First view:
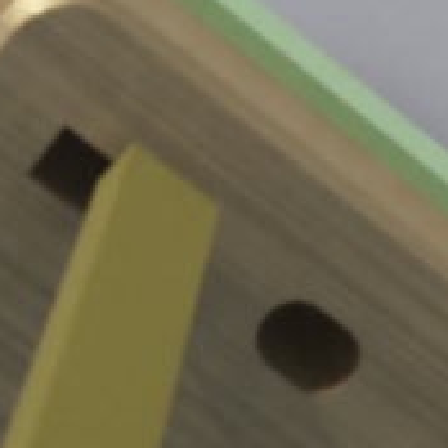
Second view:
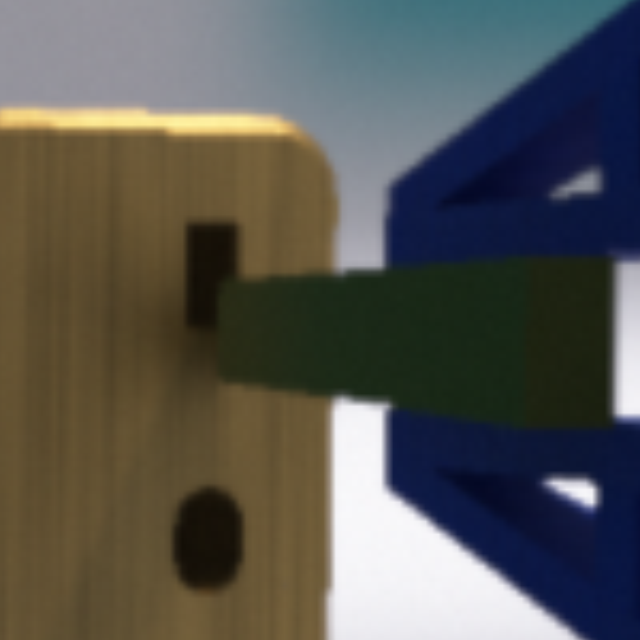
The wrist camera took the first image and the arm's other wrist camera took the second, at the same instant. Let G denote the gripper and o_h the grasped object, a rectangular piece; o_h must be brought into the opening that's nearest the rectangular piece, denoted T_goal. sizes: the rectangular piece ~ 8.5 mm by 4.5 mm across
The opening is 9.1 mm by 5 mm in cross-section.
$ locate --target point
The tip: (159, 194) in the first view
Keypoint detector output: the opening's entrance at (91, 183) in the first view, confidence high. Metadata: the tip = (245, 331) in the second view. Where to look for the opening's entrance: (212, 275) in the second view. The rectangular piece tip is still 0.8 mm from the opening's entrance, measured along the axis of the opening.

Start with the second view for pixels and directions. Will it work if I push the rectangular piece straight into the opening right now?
No. Swing the rectangular piece's tail end 17° away from the camera, pivoting on its tip. Shift the rectangular piece 5 mm up in the image and 3 mm toward the camera. Then slide it straight in.
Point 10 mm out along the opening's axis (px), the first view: (94, 215)
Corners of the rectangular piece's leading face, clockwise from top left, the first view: (134, 141), (219, 207), (183, 245), (99, 181)
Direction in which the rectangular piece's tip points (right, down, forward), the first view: [0.21, -0.56, 0.80]
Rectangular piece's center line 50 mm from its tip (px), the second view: (402, 336)
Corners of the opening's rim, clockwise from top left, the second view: (186, 221), (240, 222), (238, 329), (184, 329)
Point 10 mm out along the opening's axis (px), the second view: (270, 275)
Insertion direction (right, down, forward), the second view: [-0.27, -0.04, 0.96]
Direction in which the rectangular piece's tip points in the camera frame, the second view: [0.02, -0.03, 1.00]
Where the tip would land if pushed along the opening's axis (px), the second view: (240, 330)
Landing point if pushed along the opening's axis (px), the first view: (158, 191)

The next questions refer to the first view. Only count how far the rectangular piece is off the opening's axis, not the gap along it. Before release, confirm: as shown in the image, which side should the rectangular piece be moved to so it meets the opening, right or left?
Left

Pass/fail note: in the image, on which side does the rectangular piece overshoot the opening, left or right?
Right

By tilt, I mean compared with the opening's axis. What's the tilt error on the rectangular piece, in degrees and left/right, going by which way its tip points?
10° right

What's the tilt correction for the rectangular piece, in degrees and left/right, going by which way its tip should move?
10° left
